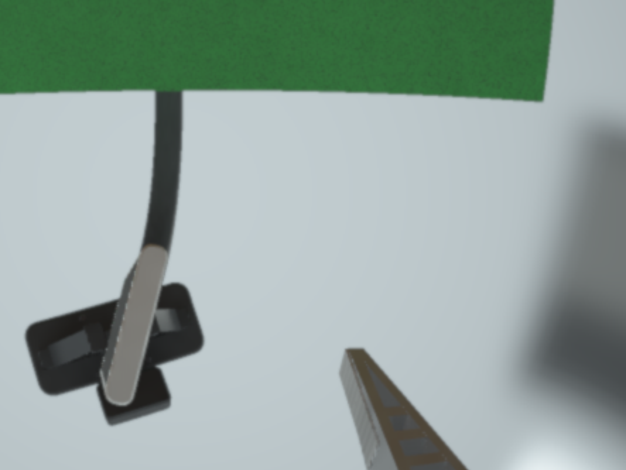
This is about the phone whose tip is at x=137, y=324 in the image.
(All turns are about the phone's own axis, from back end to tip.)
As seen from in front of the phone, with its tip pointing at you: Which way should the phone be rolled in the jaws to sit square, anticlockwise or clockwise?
anticlockwise
